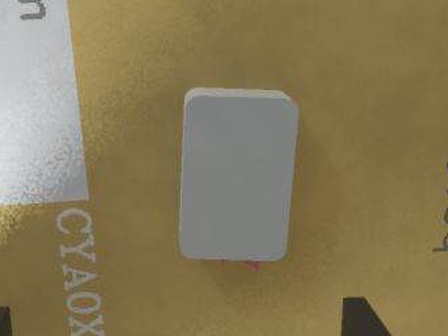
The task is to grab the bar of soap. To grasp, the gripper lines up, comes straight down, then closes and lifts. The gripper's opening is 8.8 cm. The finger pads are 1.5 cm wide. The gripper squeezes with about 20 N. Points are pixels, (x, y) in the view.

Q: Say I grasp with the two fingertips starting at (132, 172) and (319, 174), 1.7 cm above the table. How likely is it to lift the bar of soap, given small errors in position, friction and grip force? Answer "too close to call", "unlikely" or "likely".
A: likely
